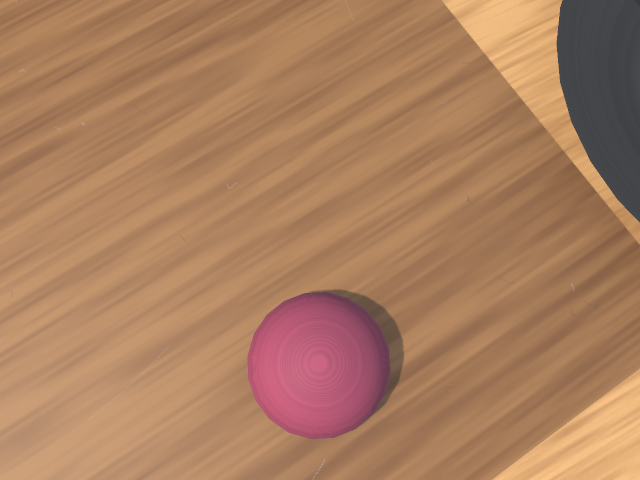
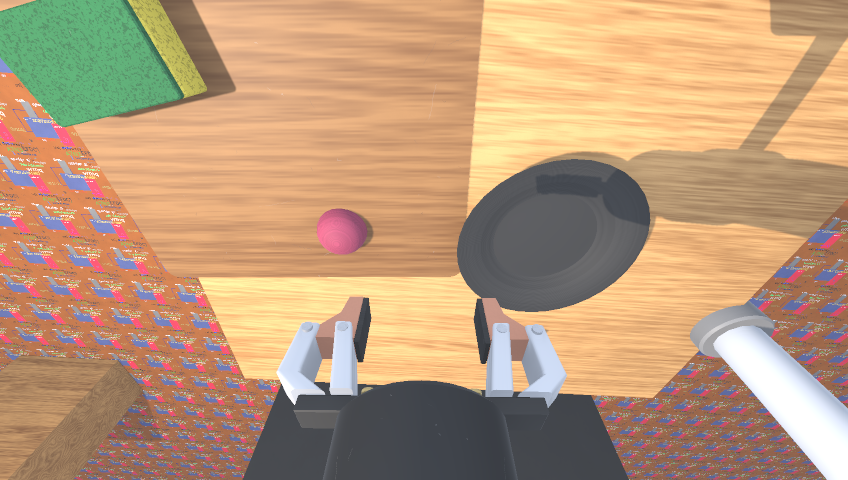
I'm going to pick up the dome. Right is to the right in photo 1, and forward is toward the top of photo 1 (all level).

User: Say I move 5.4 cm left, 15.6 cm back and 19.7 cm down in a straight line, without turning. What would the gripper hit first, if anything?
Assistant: The dome
